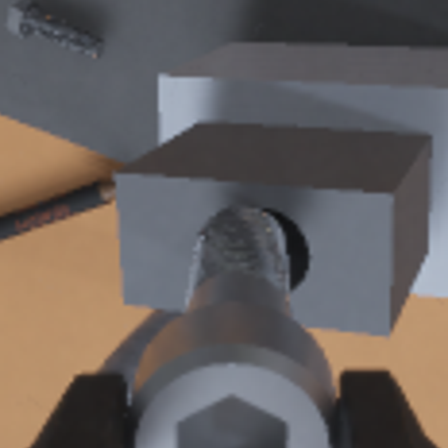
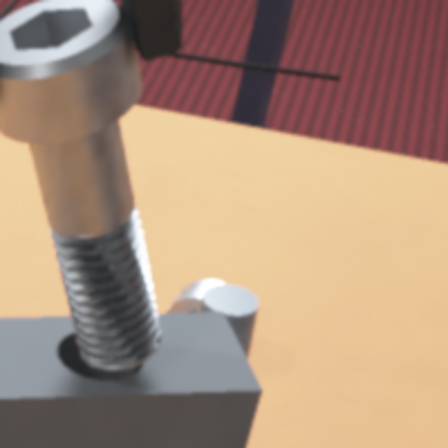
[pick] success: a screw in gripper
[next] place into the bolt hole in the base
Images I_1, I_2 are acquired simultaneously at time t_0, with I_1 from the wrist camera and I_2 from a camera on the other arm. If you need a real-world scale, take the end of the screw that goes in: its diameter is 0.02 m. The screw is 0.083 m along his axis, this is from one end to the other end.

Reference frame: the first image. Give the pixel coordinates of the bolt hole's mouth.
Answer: (263, 253)
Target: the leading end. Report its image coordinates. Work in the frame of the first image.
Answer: (240, 246)
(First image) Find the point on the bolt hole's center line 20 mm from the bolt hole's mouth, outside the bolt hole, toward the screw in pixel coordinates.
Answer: (233, 287)
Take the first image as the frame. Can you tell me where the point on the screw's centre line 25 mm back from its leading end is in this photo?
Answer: (239, 290)
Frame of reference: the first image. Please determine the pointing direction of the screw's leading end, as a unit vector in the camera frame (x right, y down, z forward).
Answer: [0.00, -0.29, 0.96]
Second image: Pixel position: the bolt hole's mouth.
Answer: (100, 354)
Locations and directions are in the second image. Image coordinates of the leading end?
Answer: (120, 345)
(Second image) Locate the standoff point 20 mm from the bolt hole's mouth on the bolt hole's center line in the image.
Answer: (112, 285)
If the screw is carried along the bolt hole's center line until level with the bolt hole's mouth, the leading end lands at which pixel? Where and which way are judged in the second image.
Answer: (118, 360)
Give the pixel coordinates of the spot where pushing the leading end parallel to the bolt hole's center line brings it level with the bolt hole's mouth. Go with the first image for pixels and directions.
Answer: (247, 239)
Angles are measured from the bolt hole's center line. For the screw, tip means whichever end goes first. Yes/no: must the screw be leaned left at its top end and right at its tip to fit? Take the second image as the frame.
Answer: no
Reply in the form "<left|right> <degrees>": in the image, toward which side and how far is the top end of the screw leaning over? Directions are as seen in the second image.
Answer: left 17
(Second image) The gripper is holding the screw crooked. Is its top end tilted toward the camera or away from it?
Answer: toward
